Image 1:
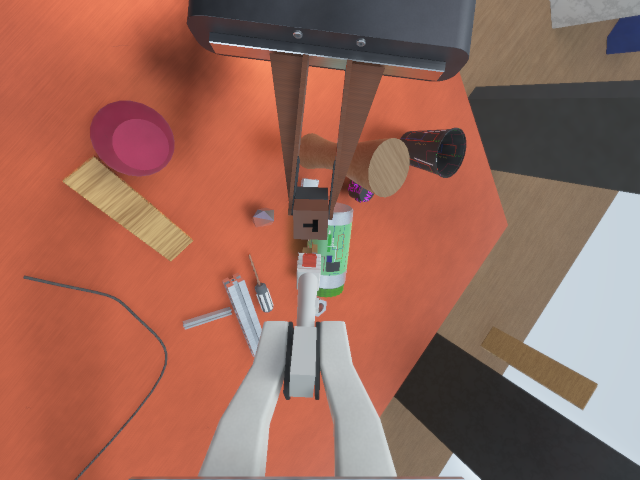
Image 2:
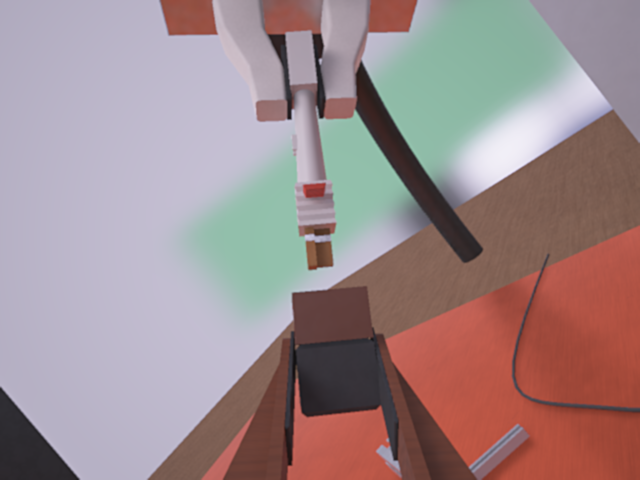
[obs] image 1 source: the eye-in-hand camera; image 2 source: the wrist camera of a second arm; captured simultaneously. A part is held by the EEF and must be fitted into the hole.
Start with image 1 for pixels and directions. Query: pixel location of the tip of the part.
[309, 249]

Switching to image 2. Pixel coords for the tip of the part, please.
[320, 267]

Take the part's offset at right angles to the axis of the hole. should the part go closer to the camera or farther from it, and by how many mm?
closer to the camera, 9.4 mm

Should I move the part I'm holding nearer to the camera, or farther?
I should move it nearer.

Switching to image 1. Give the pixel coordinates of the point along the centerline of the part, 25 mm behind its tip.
[308, 281]

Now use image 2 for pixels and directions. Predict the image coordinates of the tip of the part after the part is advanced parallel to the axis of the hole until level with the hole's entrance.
[323, 297]

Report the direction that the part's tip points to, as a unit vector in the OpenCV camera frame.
[0.09, 0.96, -0.25]

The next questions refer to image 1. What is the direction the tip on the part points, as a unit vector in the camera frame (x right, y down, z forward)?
[0.00, -0.59, 0.81]

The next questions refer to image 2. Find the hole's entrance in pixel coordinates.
[326, 293]

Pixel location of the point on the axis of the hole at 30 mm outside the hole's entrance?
[316, 189]

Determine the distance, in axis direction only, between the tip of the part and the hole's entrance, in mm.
9.0

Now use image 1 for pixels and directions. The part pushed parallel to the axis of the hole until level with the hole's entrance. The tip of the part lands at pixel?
[310, 239]

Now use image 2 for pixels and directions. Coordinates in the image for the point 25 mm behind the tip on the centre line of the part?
[312, 187]

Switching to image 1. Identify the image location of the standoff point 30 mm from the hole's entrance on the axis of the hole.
[308, 260]

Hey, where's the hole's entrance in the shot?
[310, 225]
